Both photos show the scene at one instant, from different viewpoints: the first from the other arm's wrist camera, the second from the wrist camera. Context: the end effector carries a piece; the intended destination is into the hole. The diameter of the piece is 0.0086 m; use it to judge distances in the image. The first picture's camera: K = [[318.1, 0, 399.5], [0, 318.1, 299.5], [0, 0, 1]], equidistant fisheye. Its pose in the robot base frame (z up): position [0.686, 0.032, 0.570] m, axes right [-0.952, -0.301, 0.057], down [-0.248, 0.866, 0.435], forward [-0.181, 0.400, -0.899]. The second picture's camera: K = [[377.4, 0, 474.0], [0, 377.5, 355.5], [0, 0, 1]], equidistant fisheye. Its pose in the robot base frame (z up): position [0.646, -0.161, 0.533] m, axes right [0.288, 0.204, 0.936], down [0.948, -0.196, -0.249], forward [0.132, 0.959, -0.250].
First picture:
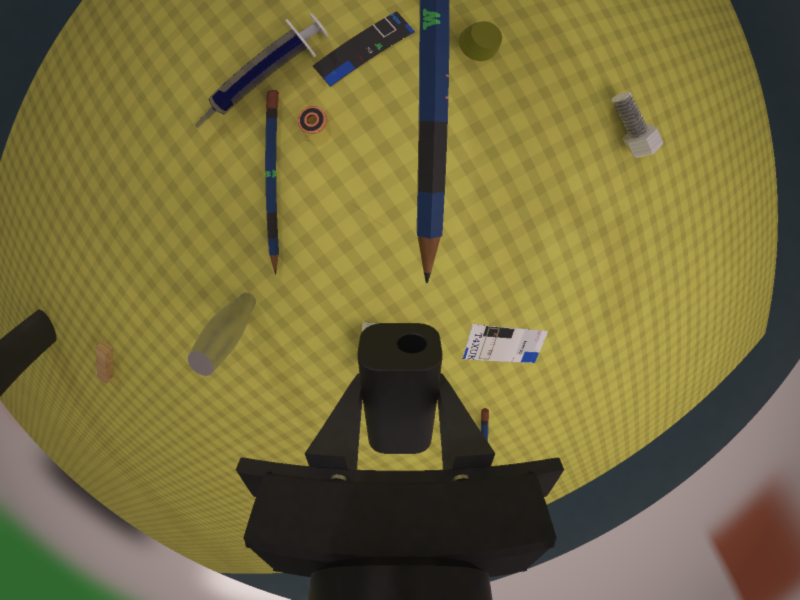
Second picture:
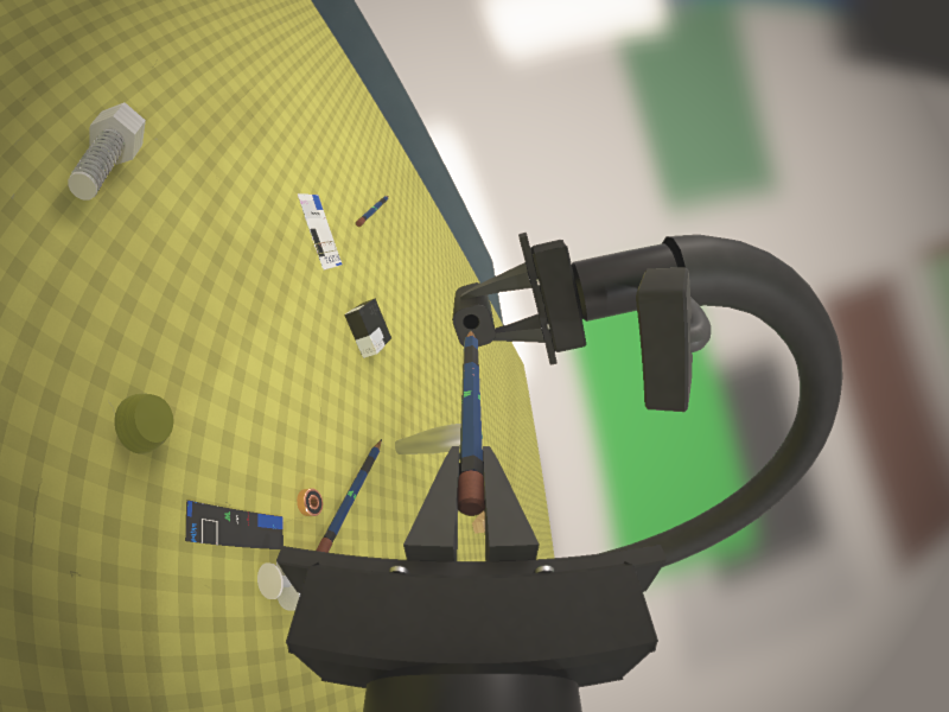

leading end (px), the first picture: (426, 282)
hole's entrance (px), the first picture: (411, 342)
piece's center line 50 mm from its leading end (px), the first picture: (432, 120)
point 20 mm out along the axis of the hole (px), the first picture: (413, 297)
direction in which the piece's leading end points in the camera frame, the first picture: [0.00, 0.84, 0.54]
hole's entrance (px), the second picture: (471, 322)
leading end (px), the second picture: (470, 330)
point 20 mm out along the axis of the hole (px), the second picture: (471, 333)
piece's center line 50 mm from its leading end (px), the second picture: (470, 369)
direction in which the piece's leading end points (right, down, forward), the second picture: [-0.01, -0.44, 0.90]
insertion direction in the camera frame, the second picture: [-0.02, -0.44, 0.90]
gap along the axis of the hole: 26 mm
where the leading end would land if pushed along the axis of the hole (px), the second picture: (470, 316)
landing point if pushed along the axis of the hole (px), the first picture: (423, 344)
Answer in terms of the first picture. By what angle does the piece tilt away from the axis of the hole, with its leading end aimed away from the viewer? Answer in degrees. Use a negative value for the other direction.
0
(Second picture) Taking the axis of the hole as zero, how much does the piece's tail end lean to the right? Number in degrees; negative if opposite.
0
